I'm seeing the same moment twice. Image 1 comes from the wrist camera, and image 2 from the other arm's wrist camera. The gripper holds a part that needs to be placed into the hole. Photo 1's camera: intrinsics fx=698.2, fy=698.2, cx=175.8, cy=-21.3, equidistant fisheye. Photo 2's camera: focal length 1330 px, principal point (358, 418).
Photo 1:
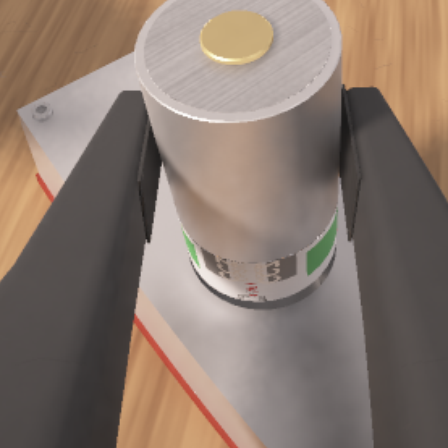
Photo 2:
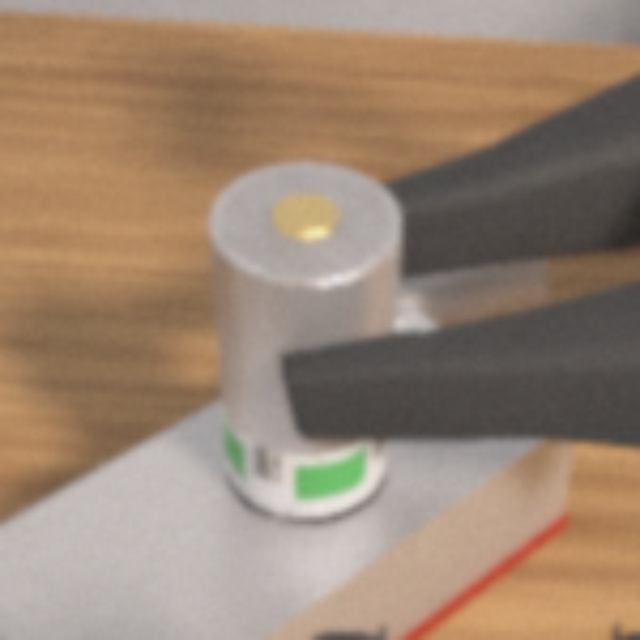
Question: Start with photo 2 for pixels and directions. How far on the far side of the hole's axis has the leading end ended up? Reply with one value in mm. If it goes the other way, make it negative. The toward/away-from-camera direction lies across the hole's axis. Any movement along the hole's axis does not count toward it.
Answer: 0

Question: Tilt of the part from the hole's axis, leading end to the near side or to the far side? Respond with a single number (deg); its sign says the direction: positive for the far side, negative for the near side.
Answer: +5

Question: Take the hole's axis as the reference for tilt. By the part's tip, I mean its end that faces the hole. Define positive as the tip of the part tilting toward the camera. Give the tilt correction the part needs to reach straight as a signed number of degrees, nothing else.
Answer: 5

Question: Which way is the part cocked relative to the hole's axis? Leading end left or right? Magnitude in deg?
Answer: 0°
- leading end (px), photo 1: (262, 235)
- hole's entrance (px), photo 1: (262, 243)
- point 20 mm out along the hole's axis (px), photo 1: (265, 195)
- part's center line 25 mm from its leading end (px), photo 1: (254, 172)
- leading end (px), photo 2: (306, 454)
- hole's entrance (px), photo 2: (306, 466)
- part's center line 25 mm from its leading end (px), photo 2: (306, 368)
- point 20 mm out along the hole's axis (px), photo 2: (305, 393)
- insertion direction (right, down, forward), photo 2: [-0.02, 0.74, 0.67]
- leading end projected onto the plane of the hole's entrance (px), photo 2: (306, 467)
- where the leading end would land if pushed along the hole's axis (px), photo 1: (261, 243)

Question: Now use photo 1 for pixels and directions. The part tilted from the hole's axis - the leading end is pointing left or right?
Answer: right
